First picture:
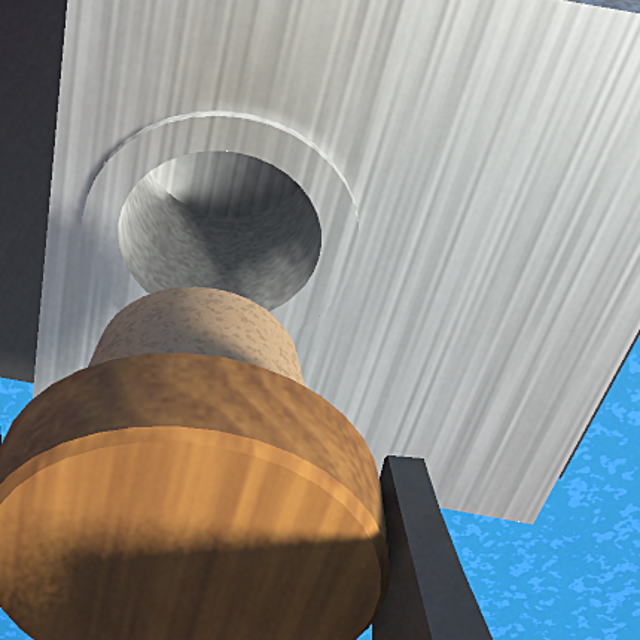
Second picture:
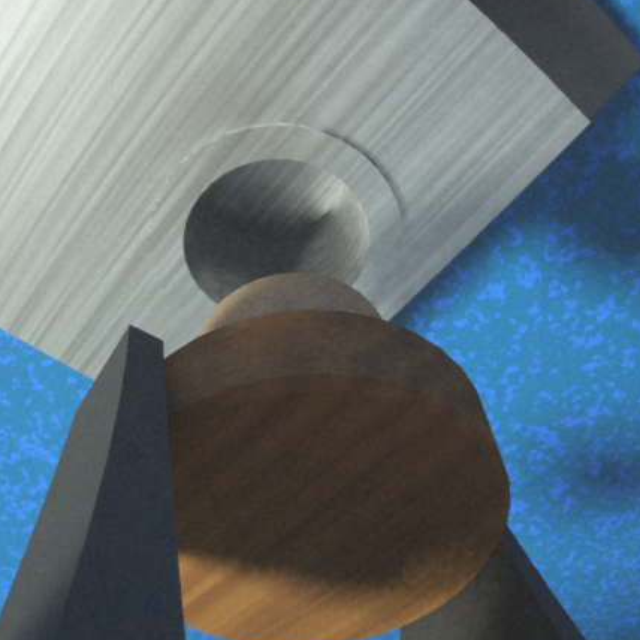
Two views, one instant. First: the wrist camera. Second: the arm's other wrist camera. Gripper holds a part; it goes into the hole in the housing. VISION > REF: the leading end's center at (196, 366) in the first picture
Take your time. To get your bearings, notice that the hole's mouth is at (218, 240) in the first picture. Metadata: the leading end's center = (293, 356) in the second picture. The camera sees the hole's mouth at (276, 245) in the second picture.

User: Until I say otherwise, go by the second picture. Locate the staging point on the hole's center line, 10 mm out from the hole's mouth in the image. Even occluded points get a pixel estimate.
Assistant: (280, 276)
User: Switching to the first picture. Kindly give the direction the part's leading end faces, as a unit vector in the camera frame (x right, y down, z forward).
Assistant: [0.08, -0.58, 0.81]
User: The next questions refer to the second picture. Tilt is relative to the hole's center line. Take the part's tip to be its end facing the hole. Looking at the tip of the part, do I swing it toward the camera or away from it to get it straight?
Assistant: Toward
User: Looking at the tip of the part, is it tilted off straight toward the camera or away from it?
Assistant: Away
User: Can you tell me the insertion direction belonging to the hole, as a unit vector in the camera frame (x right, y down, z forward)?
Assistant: [-0.01, -0.62, 0.78]
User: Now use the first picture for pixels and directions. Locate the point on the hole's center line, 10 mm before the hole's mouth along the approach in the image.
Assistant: (214, 278)
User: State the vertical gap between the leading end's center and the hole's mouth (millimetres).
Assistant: 29.6 mm
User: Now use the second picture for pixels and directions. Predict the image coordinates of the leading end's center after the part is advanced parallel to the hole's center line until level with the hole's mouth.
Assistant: (281, 247)
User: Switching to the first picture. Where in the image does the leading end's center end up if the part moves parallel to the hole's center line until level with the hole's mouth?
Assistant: (212, 239)
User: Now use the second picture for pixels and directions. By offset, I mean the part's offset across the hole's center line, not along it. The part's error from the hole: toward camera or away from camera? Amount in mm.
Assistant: Away from camera, 0.6 mm.
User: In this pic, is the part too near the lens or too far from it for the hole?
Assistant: Too far
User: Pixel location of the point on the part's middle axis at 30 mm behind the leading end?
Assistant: (308, 525)
